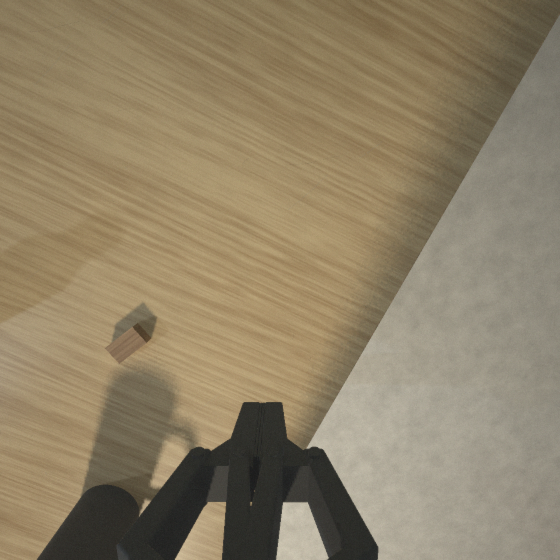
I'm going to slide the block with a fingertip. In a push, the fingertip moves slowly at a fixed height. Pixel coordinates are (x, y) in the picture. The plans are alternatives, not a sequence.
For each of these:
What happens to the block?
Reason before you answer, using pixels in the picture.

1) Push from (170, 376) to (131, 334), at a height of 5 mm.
Center of mass: (128, 343)
Looking along the push, its line passes 8 mm right of the center of mass.
Pushing on the right turns it counterclockwise.
Answer: It slides, and turns counterclockwise by about 55° (seen from above).

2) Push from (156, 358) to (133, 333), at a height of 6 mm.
Center of mass: (128, 343)
Looking along the push, its line passes 11 mm right of the center of mass.
Pushing on the right turns it counterclockwise.
Answer: It slides, and turns counterclockwise by about 55° (seen from above).

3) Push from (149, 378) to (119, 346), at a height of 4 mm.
Center of mass: (128, 343)
Looking along the push, its line passes 10 mm left of the center of mass.
Pushing on the left turns it clockwise.
Answer: It slides, and turns clockwise by about 35° (seen from above).
